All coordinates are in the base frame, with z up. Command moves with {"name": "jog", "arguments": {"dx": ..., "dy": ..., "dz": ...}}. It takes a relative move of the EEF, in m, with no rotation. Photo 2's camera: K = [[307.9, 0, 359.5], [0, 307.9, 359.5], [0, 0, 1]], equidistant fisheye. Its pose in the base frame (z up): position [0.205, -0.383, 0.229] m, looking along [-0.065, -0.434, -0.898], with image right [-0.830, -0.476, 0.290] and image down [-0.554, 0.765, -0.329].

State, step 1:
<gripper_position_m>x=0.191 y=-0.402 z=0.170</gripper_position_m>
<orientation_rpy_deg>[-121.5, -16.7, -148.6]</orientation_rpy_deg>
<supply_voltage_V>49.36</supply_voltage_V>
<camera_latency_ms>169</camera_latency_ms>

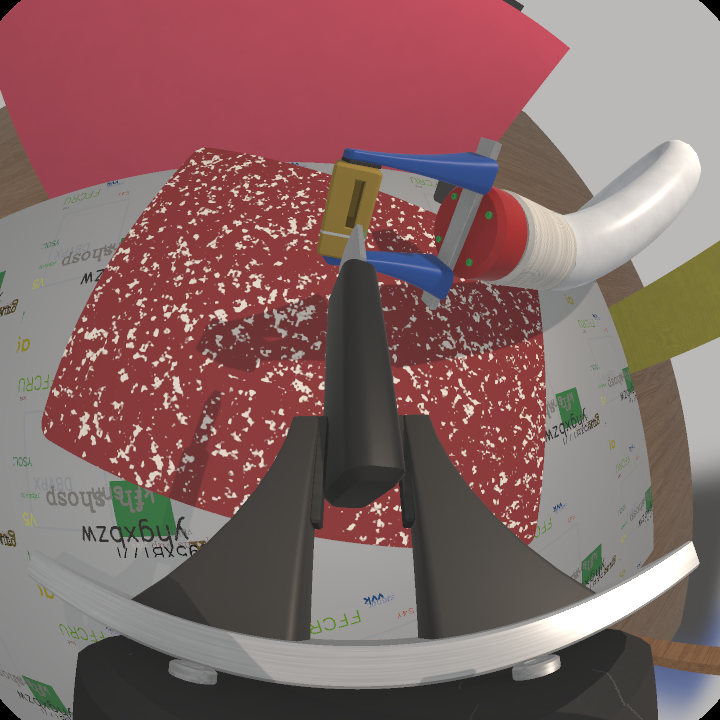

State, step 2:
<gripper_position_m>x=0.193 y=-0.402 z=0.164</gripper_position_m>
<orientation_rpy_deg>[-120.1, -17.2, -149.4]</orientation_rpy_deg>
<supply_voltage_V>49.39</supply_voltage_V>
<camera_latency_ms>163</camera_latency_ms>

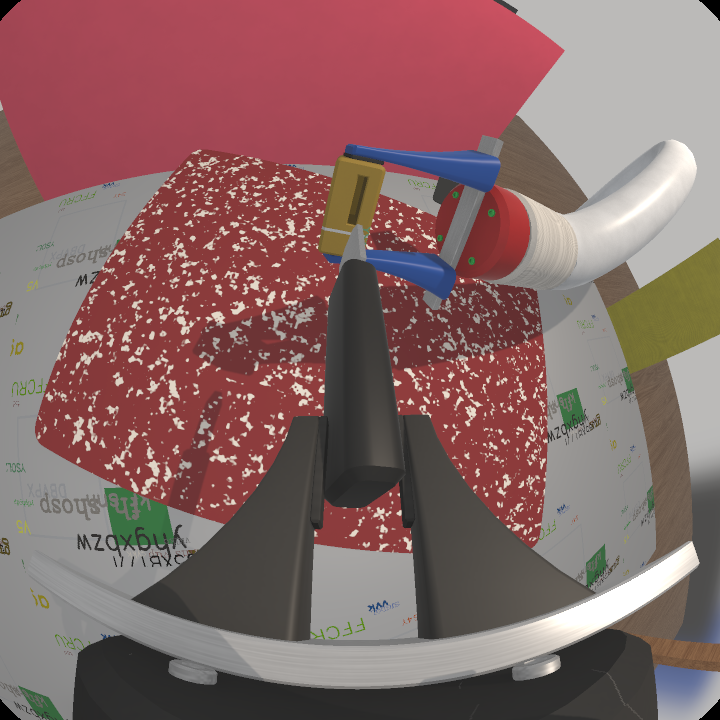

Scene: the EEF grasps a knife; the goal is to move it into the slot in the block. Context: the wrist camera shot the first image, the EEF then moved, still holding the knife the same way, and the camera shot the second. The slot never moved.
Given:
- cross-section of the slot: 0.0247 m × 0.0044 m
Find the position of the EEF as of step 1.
x=0.191 y=-0.402 z=0.170

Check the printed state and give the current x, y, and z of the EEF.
x=0.193 y=-0.402 z=0.164
